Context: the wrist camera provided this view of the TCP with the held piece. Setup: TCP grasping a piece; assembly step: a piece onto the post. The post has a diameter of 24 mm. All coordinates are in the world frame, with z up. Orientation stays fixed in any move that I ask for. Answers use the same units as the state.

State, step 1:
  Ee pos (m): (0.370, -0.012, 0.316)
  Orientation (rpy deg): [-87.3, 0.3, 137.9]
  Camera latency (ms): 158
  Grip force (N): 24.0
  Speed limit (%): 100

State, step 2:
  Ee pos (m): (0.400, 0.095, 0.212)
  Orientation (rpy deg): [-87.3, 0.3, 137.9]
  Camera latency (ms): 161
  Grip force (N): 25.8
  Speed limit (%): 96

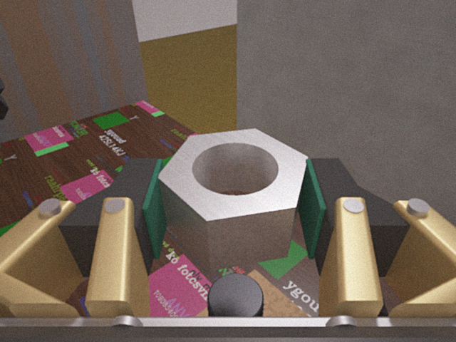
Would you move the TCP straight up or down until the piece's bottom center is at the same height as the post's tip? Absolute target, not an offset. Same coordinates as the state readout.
(0.400, 0.095, 0.167)
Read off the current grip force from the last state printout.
25.8 N
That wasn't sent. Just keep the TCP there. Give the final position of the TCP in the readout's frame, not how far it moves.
(0.400, 0.095, 0.212)
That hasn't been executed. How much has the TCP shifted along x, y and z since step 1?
(0.030, 0.107, -0.104)
